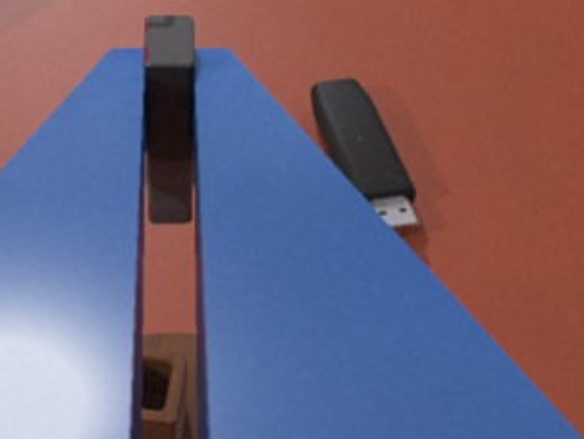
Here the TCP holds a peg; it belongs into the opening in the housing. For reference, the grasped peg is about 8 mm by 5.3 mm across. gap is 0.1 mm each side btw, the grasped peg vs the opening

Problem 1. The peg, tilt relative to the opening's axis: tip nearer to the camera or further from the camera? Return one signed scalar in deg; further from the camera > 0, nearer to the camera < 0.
4.6
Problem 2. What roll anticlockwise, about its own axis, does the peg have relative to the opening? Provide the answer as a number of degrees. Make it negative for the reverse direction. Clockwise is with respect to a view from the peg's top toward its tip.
8.9
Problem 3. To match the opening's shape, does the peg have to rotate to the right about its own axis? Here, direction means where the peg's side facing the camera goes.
No
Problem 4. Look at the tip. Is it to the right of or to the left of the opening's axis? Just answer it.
Right
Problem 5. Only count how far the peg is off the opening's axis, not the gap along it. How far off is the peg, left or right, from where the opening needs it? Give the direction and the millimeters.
2.9 mm right
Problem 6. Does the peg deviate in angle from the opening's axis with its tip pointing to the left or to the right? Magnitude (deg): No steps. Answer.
0.3° right
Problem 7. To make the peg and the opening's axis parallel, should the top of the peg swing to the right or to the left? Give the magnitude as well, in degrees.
0.3° right
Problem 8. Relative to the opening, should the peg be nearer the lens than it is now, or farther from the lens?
Nearer
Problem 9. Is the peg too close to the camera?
No.
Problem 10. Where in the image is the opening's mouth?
(148, 382)
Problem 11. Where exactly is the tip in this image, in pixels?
(170, 199)
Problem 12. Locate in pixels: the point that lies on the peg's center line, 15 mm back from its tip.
(169, 111)
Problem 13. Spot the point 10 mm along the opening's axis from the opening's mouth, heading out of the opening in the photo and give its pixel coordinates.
(147, 335)
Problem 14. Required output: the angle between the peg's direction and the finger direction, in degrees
85.4
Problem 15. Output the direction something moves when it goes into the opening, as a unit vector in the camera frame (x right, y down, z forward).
[0.00, 0.75, 0.66]
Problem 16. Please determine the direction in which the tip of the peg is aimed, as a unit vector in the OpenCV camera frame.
[0.00, 0.69, 0.72]
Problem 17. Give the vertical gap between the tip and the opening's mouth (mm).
32.3
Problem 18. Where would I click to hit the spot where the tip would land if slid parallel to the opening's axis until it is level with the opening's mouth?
(170, 367)
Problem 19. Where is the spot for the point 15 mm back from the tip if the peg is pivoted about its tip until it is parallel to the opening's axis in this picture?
(170, 103)
